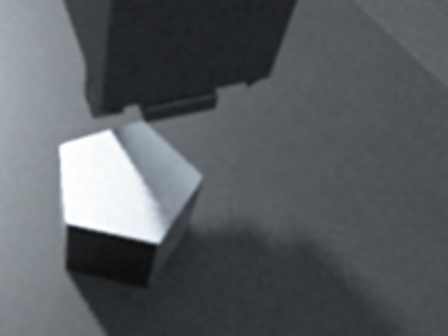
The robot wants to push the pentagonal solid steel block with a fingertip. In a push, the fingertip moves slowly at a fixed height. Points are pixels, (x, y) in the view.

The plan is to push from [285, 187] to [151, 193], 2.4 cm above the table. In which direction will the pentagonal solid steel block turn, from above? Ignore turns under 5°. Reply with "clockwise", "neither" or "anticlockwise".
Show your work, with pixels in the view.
In the view, it goes mostly left.
The center of mass is at [122, 207]. Projected to the push's height, it's at [124, 194].
The push's line passes through the center of mass.
Pushing left, through the center of mass, slides it with almost no turn.
Answer: neither
